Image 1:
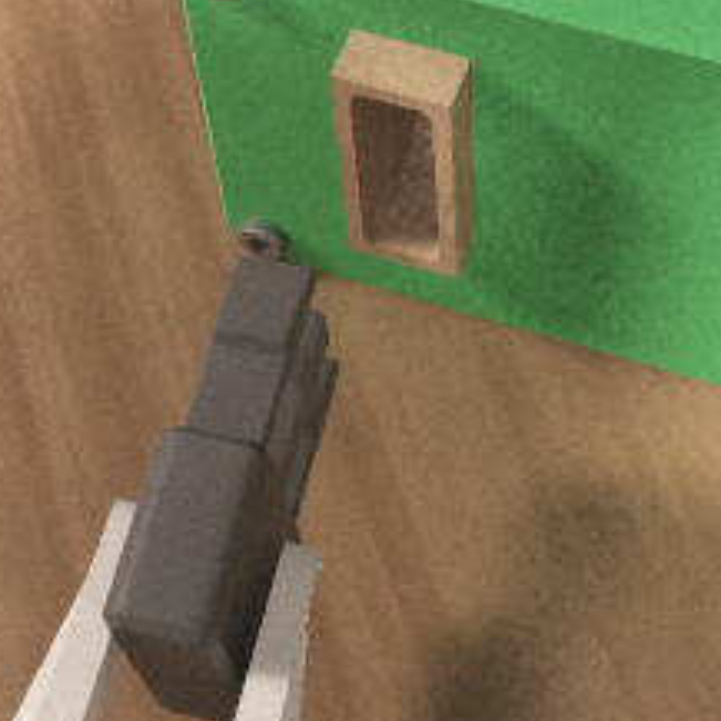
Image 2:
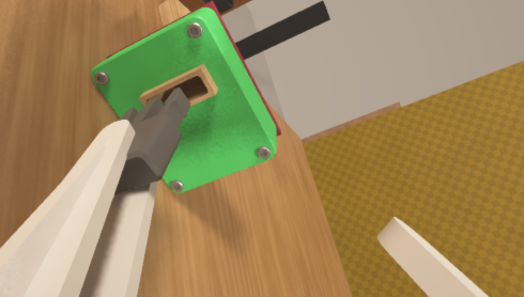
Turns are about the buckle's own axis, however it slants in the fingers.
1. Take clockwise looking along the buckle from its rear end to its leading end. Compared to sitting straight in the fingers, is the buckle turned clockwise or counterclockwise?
Counterclockwise

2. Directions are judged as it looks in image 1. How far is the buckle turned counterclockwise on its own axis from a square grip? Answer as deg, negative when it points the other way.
+10

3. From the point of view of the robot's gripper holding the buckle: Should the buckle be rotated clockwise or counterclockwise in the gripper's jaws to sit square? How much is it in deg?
Clockwise, 10°
